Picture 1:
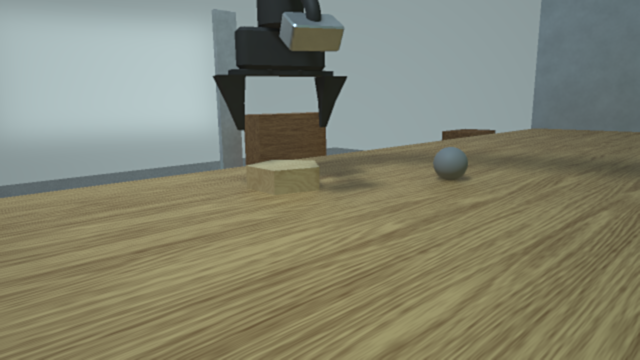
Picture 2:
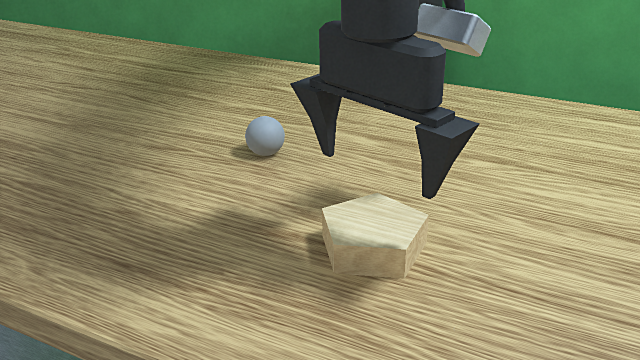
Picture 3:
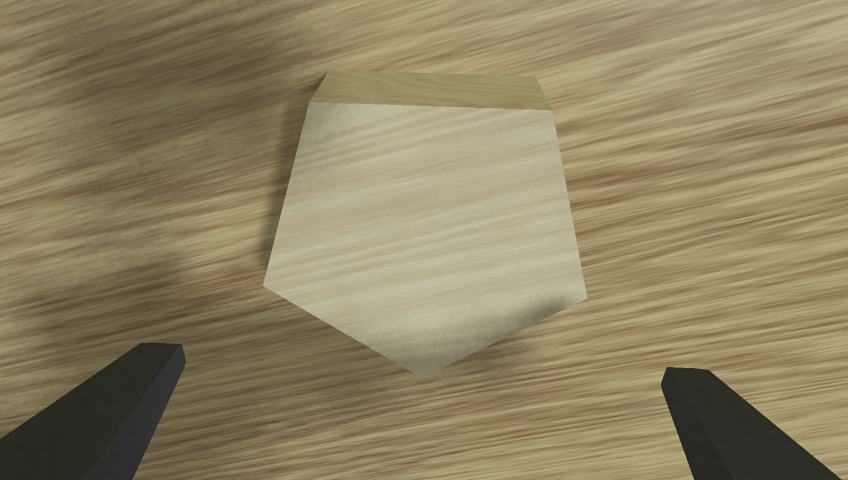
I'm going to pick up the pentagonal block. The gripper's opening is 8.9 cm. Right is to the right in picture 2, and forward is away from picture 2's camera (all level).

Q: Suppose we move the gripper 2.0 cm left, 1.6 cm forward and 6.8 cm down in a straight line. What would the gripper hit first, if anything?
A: The pentagonal block
